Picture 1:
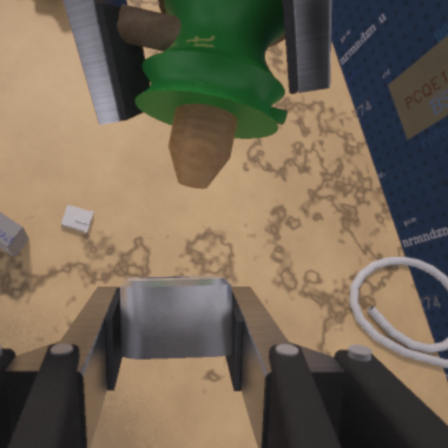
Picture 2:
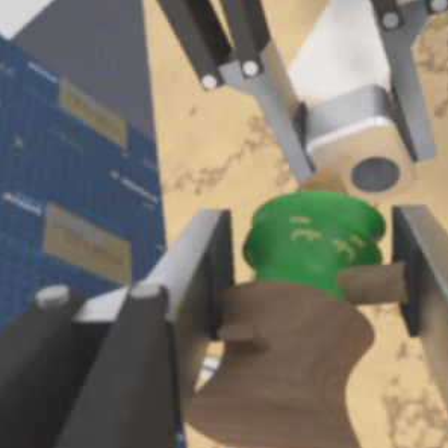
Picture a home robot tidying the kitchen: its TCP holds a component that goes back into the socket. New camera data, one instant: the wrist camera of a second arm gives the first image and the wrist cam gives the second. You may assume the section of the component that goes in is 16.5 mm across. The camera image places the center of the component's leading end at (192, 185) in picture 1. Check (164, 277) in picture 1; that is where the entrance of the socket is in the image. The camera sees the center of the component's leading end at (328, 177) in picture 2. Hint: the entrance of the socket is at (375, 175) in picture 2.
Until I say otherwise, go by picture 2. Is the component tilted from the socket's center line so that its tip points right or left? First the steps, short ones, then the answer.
Tip at (328, 177)
50 mm back along its center line: (291, 339)
If it were straight, that would be at (337, 334)
The difference has a component of 47.7 px left
At about 4.51 px/mm, that's 47.7 / 4.51 = 10.6 mm
Its back end leans asin(10.6 / 50) = 12° that way, so its tip points right
Final answer: Right

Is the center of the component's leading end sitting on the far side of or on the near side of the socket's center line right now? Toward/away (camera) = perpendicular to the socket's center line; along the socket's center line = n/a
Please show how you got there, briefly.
Picture 2: tip at (328, 177), socket at (375, 175)
Picture 1: tip at (192, 185), socket at (164, 277)
Let g be the gap along the axis, d the offset away from picture 2's camera, and s the offset to the right in picture 2
s ≈ -14.7 mm
In picture 2 it looks -1.5 mm out along the axis: 0.69 g + 0.72 d + 0.04 s = -1.5
In picture 1 it looks 23.8 mm out along the axis: 1.0 g + 0.03 d + 0.01 s = 23.8
Solving: g = 24.7 mm, d = -24.9 mm
Final answer: Near side

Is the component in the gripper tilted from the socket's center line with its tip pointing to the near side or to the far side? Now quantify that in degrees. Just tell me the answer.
3° to the near side

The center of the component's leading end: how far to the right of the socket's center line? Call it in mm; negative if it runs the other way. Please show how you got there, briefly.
Tip at (328, 177), socket at (375, 175)
Gap along the axis ≈ 24.7 mm
Pushed straight in, it lands at (325, 124)
Its miss has a component of 44.2 px left
Scale that way ≈ 3.0 px/mm
Offset = 44.2 / 3.0 = 14.7 mm
Final answer: -14.7
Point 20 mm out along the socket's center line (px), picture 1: (163, 215)
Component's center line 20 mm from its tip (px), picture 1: (207, 110)
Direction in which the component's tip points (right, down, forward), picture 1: [-0.20, 0.98, -0.04]
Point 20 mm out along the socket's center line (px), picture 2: (381, 217)
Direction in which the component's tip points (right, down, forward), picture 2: [0.18, -0.71, 0.68]
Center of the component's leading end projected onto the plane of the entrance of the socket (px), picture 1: (194, 280)
